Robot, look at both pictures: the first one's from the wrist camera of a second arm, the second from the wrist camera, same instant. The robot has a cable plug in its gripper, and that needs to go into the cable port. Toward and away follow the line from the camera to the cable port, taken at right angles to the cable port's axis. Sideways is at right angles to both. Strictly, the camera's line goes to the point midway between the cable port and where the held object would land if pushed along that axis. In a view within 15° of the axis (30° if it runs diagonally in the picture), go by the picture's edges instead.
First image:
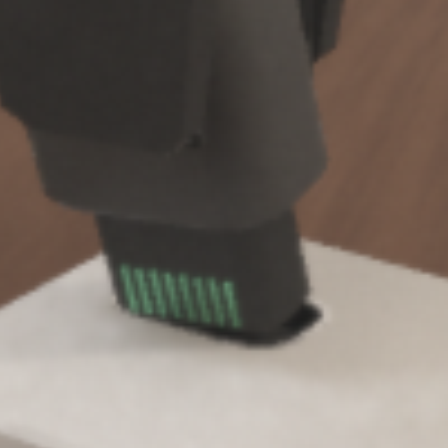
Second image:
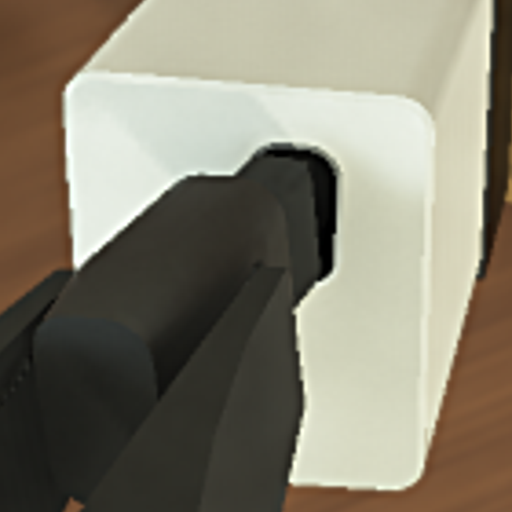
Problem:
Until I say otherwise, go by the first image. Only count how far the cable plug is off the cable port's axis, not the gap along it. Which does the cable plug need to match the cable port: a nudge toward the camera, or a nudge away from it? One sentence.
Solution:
It needs a nudge away from the camera.
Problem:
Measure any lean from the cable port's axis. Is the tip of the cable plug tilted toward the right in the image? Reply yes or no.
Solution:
yes
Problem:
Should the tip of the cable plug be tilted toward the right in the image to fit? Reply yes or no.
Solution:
no
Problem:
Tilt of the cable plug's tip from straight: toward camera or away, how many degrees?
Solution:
Away, 6°
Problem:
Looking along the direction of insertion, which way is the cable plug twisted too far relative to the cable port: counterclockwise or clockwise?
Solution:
counterclockwise
